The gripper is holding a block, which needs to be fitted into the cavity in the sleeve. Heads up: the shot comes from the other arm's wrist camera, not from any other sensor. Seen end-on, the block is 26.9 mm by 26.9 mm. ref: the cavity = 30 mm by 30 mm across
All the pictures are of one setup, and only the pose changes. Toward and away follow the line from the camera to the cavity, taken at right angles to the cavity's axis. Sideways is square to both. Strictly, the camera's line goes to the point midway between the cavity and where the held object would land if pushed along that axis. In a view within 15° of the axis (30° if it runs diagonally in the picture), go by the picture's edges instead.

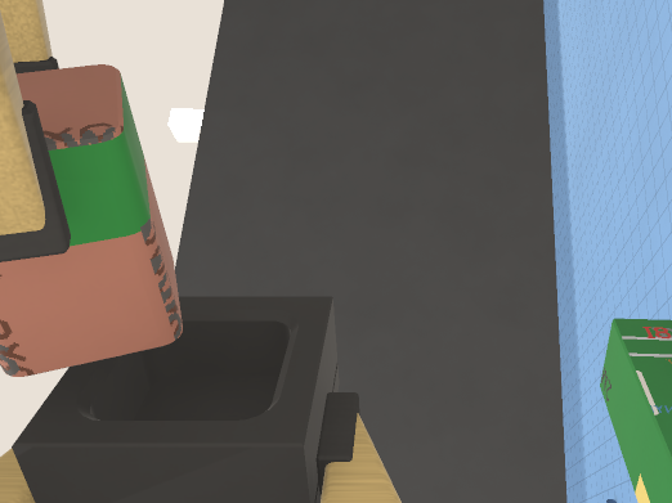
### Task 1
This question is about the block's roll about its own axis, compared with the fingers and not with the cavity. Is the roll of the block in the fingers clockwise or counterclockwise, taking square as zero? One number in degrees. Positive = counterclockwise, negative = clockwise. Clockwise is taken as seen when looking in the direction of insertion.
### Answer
-2
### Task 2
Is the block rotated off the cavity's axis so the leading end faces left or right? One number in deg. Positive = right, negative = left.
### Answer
4
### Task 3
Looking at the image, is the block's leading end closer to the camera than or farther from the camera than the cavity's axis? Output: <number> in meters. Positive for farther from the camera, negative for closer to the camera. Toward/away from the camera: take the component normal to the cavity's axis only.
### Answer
0.0066
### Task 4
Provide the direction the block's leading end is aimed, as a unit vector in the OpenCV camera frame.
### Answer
[0.00, 0.76, 0.65]

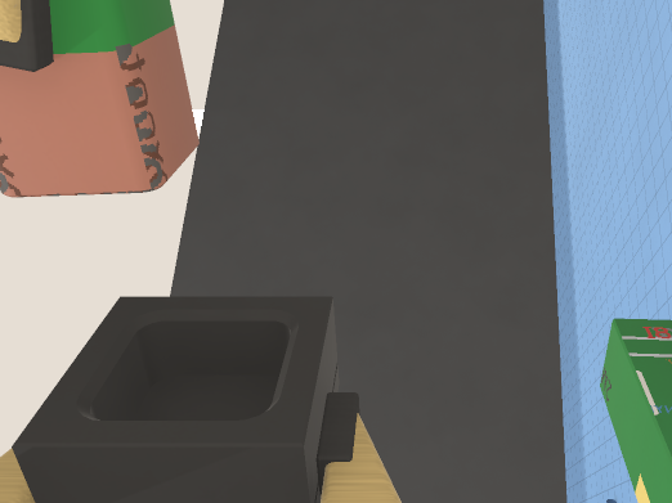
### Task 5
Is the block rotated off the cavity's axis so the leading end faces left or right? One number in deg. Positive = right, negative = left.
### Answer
2
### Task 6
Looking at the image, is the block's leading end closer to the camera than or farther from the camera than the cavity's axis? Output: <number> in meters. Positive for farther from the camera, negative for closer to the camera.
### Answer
0.0224
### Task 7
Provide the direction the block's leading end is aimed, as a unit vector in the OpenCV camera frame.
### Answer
[0.04, 0.85, 0.52]

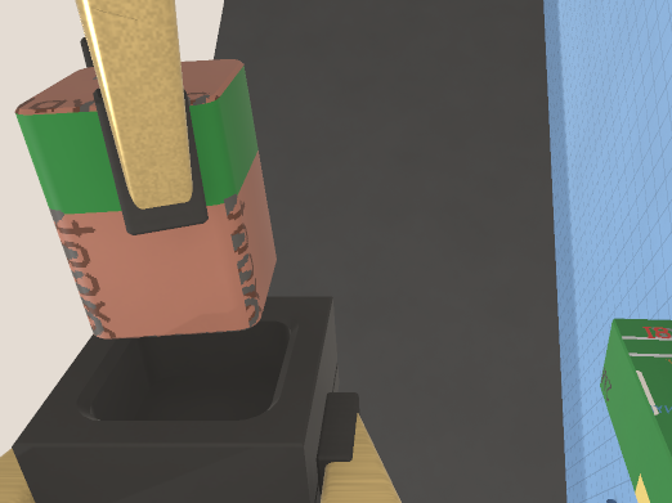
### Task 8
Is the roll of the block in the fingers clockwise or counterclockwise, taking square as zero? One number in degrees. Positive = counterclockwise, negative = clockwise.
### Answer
-22
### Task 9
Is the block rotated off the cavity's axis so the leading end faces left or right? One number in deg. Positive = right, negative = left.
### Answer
2
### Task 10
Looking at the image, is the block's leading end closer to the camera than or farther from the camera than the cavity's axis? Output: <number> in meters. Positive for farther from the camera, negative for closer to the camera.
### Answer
0.0038
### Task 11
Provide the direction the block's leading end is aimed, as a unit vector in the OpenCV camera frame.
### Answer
[0.04, 0.85, 0.53]

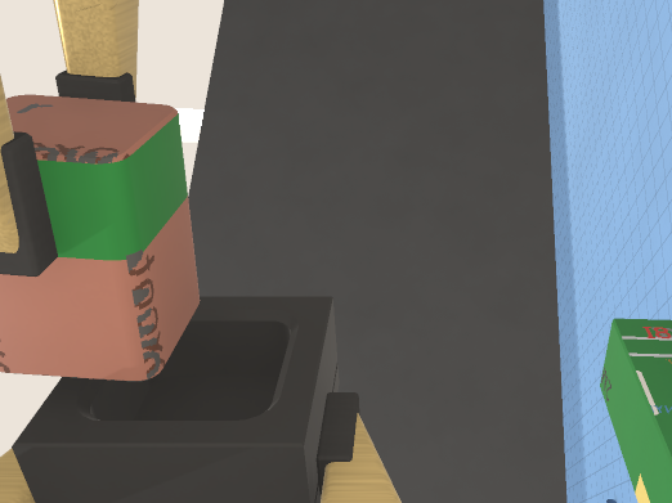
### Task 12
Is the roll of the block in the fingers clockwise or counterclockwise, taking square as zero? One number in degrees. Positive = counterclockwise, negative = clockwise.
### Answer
0
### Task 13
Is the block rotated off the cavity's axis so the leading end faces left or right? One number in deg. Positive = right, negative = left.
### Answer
-4
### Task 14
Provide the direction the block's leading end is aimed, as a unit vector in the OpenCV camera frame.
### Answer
[-0.07, 0.85, 0.53]

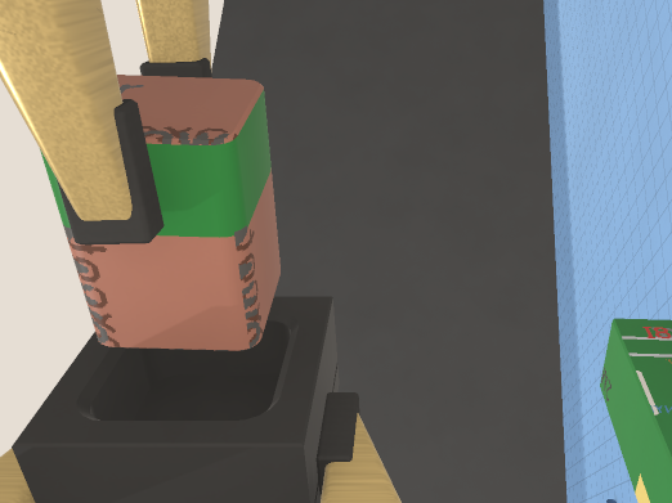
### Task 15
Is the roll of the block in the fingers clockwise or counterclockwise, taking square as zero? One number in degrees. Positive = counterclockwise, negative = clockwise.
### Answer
0
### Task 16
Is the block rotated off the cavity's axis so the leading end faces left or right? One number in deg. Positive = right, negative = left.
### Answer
0
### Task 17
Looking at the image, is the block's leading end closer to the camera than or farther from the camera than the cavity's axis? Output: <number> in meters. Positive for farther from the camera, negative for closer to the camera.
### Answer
0.0054
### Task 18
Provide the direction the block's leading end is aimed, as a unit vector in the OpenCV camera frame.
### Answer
[-0.04, 0.81, 0.59]

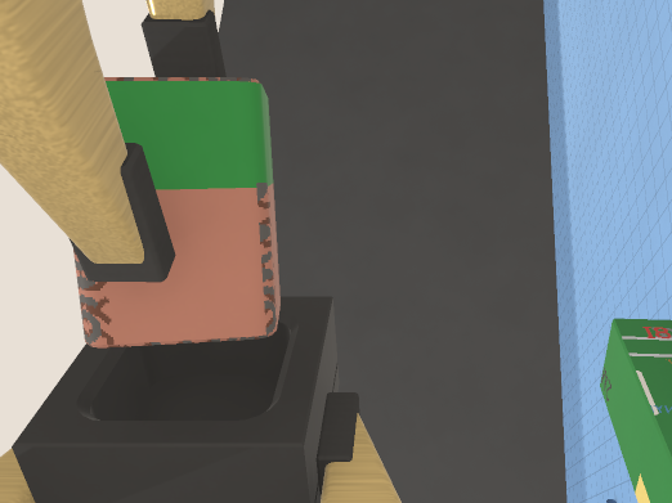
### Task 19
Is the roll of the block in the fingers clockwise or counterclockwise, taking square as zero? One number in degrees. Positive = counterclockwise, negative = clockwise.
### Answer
10
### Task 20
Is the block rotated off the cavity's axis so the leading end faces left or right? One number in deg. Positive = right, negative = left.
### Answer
-6
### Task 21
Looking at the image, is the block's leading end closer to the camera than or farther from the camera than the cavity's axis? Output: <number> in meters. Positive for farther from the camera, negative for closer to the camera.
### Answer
-0.0070
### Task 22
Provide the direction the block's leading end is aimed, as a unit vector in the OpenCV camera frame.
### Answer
[0.02, 0.98, 0.21]

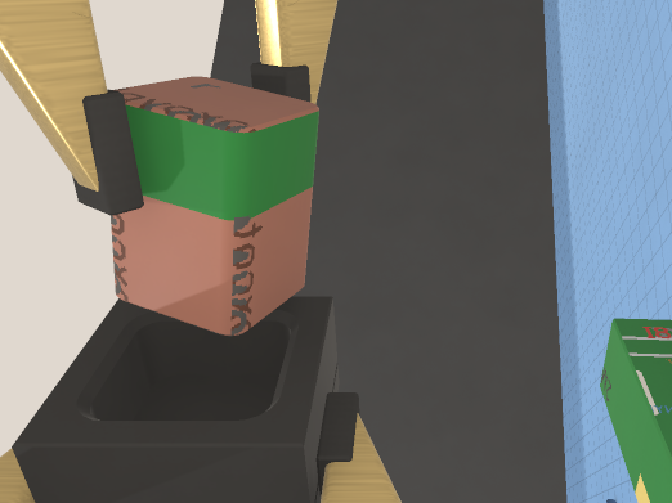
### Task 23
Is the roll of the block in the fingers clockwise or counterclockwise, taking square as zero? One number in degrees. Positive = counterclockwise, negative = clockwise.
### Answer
19
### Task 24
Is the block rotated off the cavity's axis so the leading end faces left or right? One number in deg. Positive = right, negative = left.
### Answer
-9
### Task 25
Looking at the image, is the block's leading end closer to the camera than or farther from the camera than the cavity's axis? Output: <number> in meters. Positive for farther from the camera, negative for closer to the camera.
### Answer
0.0137
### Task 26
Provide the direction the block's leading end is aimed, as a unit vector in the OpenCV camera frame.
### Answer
[-0.15, 0.87, 0.47]

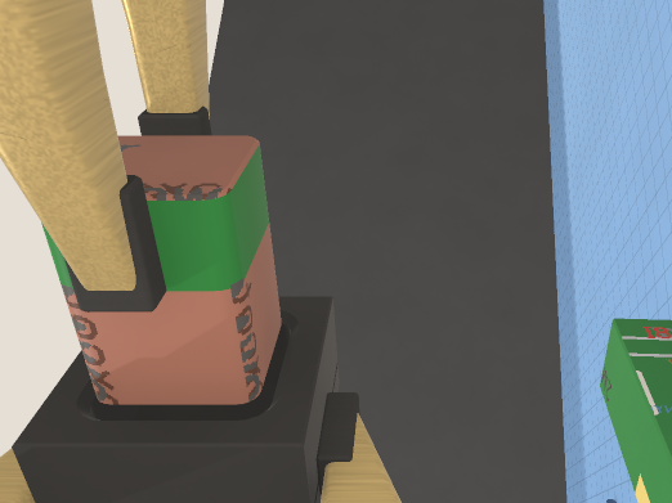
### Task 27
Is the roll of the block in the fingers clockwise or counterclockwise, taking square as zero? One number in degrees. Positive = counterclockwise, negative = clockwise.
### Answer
0
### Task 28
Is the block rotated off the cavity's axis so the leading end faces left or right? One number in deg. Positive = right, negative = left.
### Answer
0
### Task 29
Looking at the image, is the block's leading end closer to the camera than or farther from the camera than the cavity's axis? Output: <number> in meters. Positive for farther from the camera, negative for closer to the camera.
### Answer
0.0000
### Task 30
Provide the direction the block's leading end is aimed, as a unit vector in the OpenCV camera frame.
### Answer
[0.00, 0.85, 0.53]
